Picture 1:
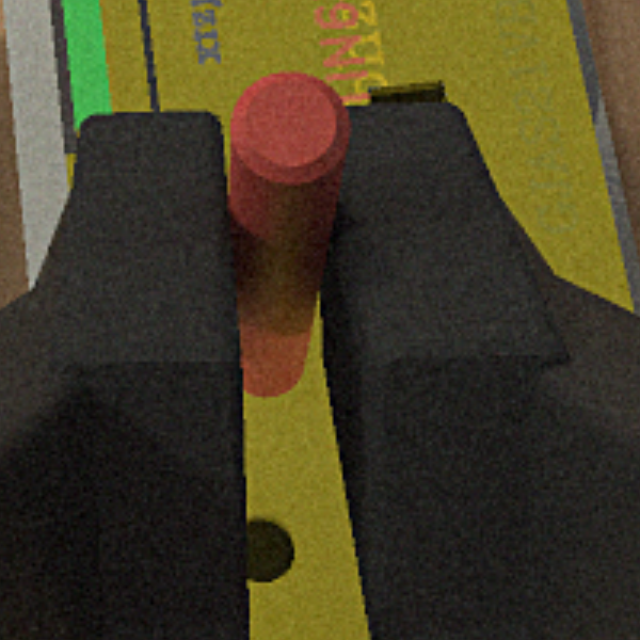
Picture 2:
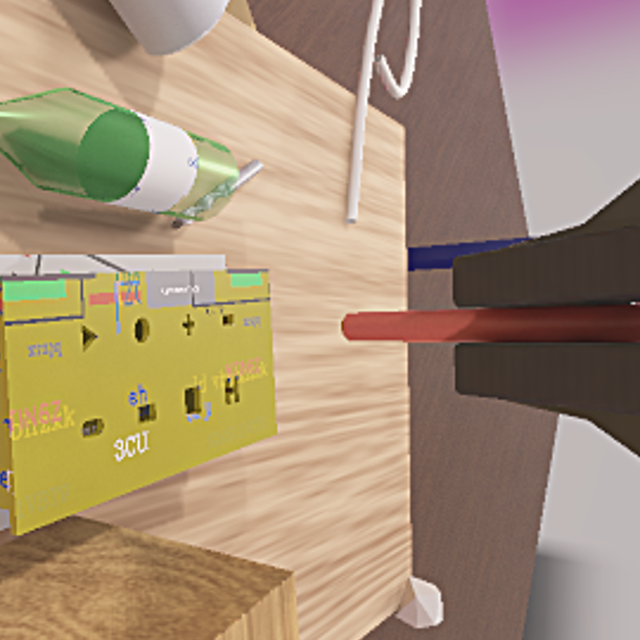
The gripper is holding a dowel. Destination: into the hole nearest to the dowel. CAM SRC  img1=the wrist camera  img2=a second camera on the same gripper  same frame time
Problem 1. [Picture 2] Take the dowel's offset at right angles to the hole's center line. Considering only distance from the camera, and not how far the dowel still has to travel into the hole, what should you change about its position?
Move it closer to the camera

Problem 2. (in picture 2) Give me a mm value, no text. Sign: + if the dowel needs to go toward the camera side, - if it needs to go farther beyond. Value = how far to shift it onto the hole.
3.7

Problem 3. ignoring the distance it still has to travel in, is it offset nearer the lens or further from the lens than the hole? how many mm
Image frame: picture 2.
further from the lens, 3.7 mm

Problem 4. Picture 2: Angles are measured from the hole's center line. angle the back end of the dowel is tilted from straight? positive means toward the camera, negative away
+5°

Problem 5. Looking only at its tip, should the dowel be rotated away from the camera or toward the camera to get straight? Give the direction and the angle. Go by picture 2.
Toward the camera, 5°

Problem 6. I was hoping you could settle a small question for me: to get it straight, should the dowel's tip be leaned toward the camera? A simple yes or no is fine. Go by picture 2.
Yes
